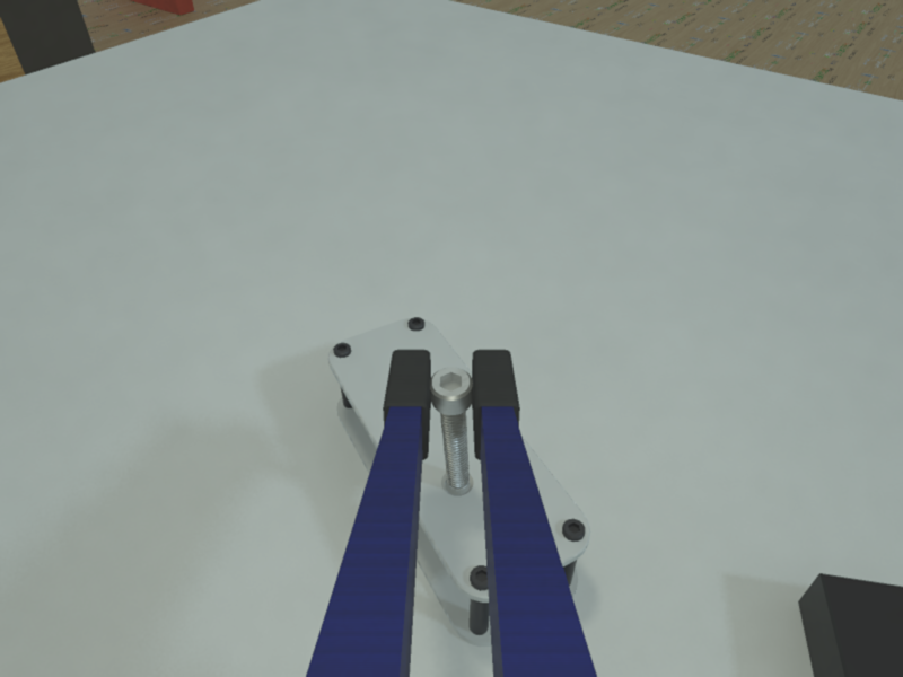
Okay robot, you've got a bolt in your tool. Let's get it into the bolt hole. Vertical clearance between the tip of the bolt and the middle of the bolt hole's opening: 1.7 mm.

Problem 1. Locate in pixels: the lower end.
(458, 480)
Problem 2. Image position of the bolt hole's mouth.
(457, 482)
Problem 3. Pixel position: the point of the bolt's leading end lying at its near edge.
(458, 490)
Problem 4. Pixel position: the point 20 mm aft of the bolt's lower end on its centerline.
(454, 435)
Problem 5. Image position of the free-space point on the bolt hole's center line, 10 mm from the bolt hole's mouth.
(457, 458)
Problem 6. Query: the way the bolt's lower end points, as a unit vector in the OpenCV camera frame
[0.05, 0.68, 0.73]
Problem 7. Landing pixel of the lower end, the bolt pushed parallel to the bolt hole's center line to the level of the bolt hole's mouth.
(458, 484)
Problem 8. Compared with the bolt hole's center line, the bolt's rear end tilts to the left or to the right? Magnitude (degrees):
3° left
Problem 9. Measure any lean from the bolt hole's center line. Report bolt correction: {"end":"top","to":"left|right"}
{"end":"top","to":"right"}
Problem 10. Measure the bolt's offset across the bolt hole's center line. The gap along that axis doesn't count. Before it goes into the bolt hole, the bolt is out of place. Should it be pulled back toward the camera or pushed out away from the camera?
Pushed out
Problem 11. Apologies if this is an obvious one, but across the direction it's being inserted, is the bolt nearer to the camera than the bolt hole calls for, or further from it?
nearer
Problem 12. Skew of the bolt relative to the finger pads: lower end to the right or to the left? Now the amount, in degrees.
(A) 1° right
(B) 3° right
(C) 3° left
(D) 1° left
B
